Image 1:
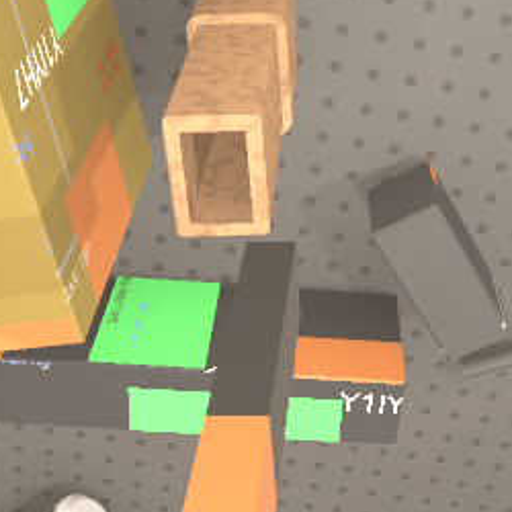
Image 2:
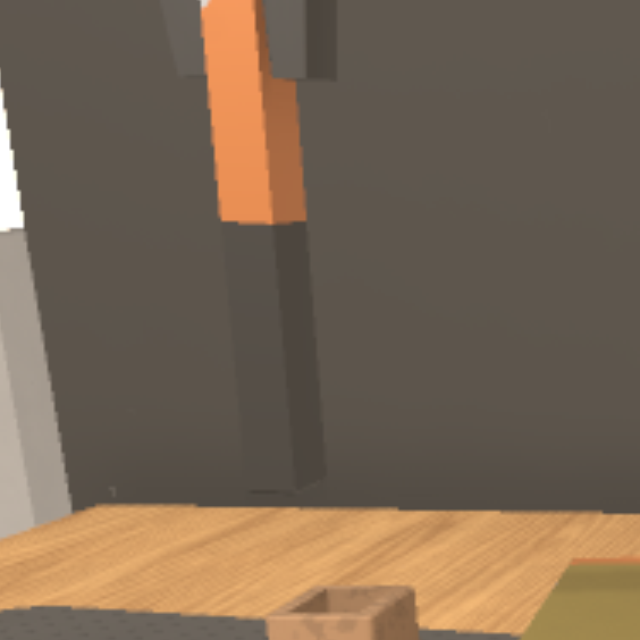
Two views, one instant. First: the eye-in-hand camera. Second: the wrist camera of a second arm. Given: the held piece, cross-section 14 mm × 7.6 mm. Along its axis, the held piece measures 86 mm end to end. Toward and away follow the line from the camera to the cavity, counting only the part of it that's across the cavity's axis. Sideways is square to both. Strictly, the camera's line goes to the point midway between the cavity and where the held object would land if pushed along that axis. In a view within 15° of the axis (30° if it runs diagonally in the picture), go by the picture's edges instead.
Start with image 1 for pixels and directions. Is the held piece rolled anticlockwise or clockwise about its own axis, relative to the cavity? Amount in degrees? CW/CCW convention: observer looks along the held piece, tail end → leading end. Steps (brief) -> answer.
Across its leading end, its midline runs from (254, 277) to (294, 277)
Matched to the cavity, that would run from (254, 277) to (294, 277)
So it's rolled about 0°
=> 0 deg
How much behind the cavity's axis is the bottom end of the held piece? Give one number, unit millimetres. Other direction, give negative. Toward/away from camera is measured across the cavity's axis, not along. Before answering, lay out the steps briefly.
Image 1: leading end at (274, 277), cavity at (217, 179)
Image 2: leading end at (287, 486), cavity at (342, 600)
Let g be the gap along the axis, d the offset away from image 1's camera, and s the offset to the right in image 1
s ≈ 11.6 mm
In image 1 it looks 13.1 mm out along the axis: 0.47 g + 0.88 d - 0.07 s = 13.1
In image 2 it looks 18.3 mm out along the axis: 0.98 g + 0.18 d + 0.11 s = 18.3
Solving: g = 16.0 mm, d = 7.2 mm
=> 7.2
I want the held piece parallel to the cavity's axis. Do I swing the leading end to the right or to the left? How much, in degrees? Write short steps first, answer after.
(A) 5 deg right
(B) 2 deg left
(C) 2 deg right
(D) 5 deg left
Leading end at (274, 277)
30 mm back along its center line: (252, 402)
If it were straight, that would be at (261, 403)
The difference has a component of 9.7 px to the left
At about 7.62 px/mm, that's 9.7 / 7.62 = 1.3 mm
Its tail end leans asin(1.3 / 30) = 2° that way, so its leading end points to the right
=> B
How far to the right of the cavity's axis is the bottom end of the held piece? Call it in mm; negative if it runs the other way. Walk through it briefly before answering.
Leading end at (274, 277), cavity at (217, 179)
Gap along the axis ≈ 16.1 mm
Pushed straight in, it lands at (279, 226)
Its miss has a component of 68.9 px to the right
Scale that way ≈ 5.92 px/mm
Offset = 68.9 / 5.92 = 11.6 mm
=> 11.6
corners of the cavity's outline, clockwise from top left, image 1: (178, 132), (245, 130), (253, 223), (190, 224)
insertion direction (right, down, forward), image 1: [-0.01, -0.54, 0.84]
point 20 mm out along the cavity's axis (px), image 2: (326, 472)
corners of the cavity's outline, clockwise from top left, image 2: (287, 612), (326, 588), (394, 588), (358, 613)
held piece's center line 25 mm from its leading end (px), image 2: (273, 325)
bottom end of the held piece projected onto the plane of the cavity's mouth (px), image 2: (300, 586)
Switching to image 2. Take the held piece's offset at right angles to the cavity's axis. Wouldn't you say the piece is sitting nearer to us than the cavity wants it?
No
